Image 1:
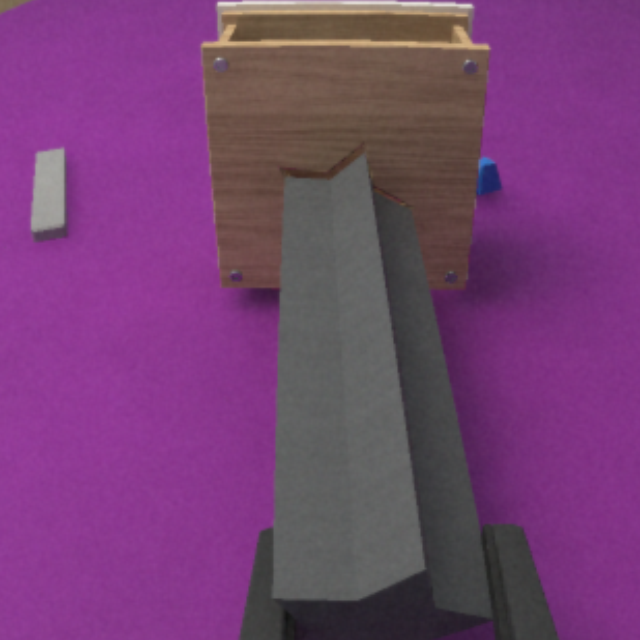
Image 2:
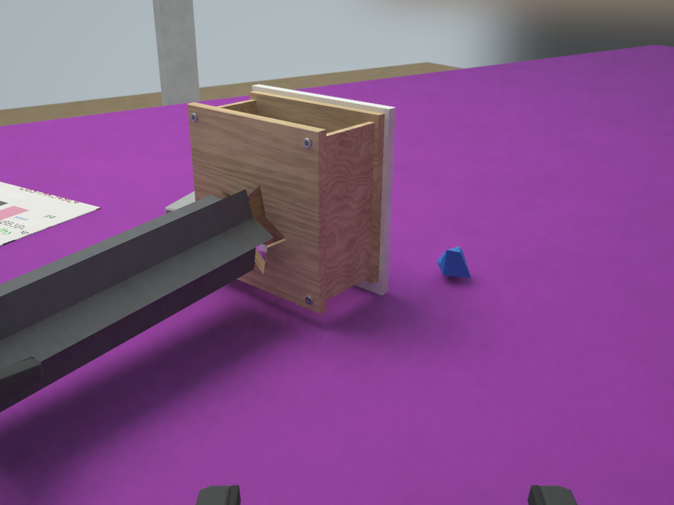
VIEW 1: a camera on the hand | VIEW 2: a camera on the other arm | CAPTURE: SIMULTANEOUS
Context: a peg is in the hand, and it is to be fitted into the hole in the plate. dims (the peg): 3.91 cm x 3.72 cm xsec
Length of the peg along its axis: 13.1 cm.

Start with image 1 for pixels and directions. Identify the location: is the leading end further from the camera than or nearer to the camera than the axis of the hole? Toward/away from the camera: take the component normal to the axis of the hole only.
Nearer
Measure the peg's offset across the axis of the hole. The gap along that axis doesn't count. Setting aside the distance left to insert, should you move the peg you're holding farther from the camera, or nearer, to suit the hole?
Farther
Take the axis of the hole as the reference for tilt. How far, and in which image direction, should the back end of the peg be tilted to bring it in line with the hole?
3° to the left
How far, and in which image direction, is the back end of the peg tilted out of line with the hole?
3° to the right
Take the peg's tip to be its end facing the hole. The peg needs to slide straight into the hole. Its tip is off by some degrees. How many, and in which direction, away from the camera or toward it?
3 degrees, toward the camera.
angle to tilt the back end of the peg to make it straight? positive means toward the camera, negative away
+3°
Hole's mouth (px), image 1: (340, 206)
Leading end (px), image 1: (342, 211)
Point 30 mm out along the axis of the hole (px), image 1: (339, 258)
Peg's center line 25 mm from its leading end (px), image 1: (346, 260)
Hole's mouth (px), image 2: (250, 227)
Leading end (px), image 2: (239, 227)
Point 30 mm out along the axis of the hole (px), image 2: (199, 246)
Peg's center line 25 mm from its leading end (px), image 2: (198, 247)
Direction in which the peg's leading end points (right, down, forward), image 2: [0.60, -0.37, 0.71]
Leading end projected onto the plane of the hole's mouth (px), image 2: (251, 222)
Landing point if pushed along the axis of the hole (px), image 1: (342, 199)
